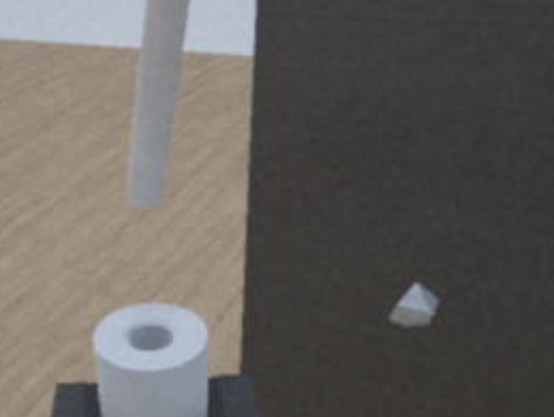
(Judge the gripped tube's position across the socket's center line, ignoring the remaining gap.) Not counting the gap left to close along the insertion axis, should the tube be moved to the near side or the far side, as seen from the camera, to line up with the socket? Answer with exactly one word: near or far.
near
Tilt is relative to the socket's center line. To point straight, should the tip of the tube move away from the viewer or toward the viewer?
toward
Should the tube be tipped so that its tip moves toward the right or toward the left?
Its tip should move toward the right.
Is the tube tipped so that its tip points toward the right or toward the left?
Its tip points toward the left.
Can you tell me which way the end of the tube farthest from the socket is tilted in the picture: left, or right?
Right
